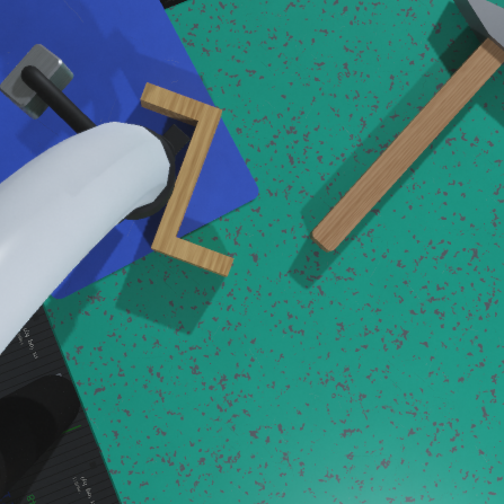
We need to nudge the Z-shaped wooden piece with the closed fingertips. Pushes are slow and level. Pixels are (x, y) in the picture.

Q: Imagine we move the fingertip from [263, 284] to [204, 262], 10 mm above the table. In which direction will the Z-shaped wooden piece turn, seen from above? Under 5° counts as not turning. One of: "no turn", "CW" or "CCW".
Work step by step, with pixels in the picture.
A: In the picture, it goes mostly left.
The center of mass is at [186, 180].
The push's line passes below the center of mass.
Pushing left, below the center of mass, turns it clockwise.
Answer: CW
